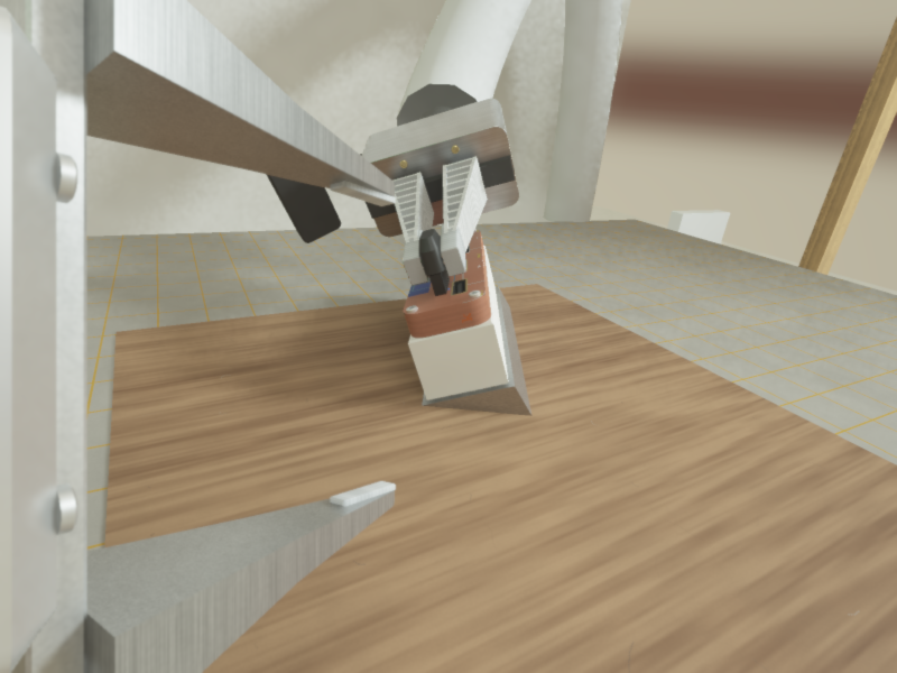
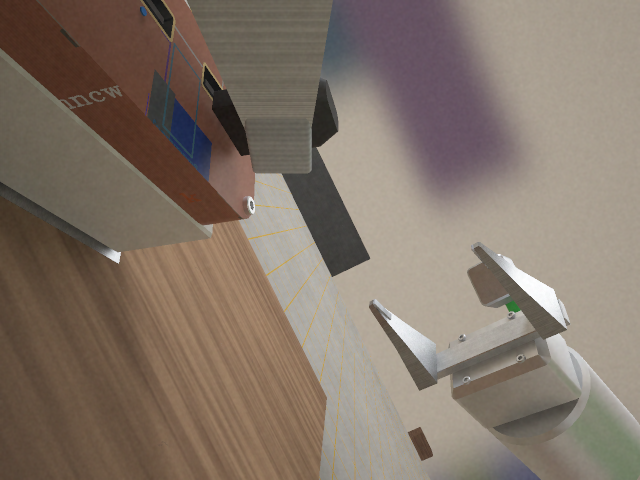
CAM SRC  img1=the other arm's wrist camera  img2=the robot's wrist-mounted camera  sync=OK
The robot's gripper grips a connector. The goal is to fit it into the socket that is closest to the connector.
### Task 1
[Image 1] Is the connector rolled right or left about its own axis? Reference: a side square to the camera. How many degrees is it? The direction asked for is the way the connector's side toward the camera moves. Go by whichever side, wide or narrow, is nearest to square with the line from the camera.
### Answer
left, 11°

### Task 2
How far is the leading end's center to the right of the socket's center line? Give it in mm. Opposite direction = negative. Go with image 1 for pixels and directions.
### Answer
-8.8

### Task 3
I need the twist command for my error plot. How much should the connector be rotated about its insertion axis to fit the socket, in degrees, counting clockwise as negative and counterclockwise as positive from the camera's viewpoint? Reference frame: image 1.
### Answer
3°

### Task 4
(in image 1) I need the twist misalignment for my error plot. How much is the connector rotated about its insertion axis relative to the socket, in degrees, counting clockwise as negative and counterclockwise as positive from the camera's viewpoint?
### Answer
-3°
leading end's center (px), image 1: [442, 287]
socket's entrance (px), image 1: [459, 286]
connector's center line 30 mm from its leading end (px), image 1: [427, 235]
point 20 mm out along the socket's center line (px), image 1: [449, 251]
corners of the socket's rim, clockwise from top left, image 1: [453, 282], [465, 278], [465, 291], [452, 295]
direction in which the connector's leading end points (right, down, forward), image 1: [0.27, 0.86, 0.44]
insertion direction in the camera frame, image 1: [0.26, 0.88, 0.40]
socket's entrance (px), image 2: [221, 100]
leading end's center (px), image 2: [227, 125]
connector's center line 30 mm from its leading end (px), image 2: [330, 107]
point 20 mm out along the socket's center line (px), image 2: [286, 85]
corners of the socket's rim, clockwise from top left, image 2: [204, 64], [237, 113], [236, 132], [202, 84]
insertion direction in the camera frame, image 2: [-0.96, 0.14, 0.25]
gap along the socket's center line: 2.0 mm
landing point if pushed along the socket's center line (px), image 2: [221, 126]
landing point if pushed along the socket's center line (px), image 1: [443, 291]

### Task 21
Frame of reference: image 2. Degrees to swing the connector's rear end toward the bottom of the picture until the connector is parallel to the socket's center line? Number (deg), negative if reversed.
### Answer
-2

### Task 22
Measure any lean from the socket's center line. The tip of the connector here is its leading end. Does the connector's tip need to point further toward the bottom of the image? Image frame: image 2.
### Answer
Yes
